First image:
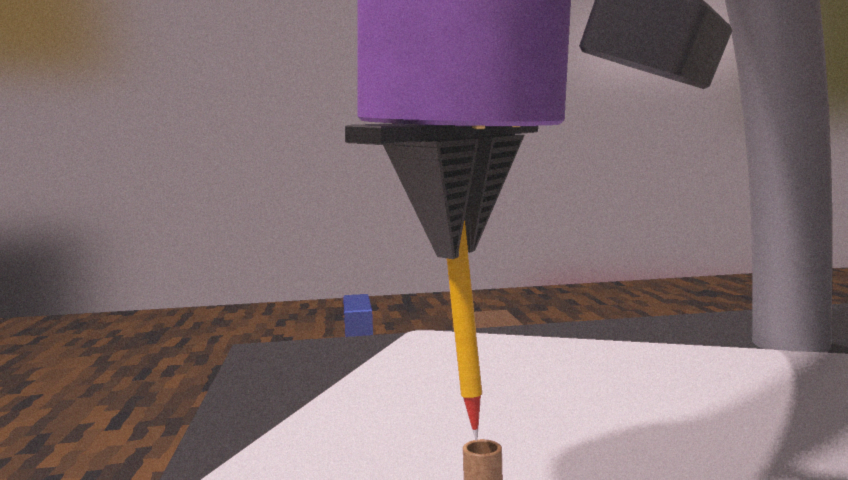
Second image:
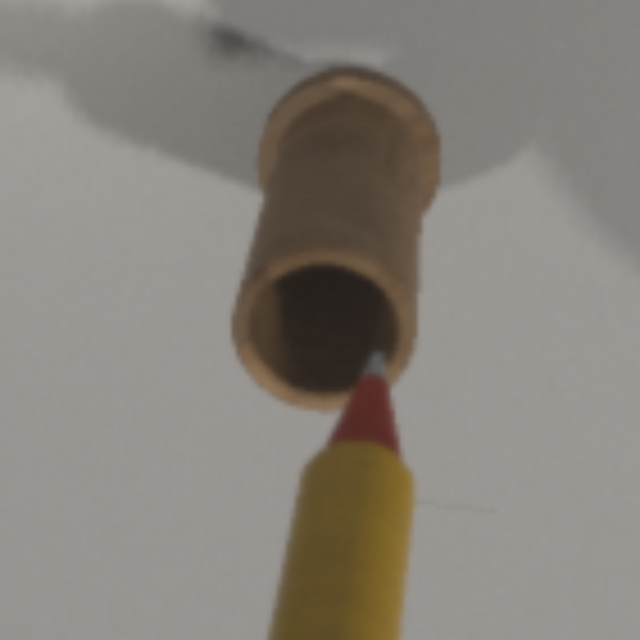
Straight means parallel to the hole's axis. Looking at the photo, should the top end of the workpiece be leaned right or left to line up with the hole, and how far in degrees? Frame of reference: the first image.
Right, 4°
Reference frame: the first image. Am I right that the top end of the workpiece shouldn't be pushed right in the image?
No
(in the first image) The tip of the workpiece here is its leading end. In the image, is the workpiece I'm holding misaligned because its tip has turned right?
Yes
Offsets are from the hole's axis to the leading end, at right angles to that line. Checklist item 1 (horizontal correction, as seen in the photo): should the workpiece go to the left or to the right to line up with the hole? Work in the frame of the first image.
Right
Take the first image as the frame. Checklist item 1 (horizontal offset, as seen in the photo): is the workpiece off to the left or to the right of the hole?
Left
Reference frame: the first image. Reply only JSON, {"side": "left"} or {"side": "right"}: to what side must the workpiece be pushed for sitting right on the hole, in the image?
{"side": "right"}
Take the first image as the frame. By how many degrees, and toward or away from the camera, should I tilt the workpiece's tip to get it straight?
5 degrees, away from the camera.
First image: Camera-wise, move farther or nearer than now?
Farther
